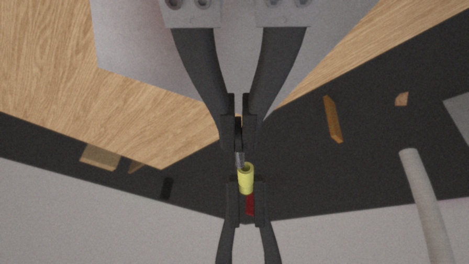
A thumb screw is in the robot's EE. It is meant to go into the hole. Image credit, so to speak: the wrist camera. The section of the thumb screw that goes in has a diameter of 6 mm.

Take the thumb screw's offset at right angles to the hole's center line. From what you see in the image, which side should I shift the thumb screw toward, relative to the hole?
The right
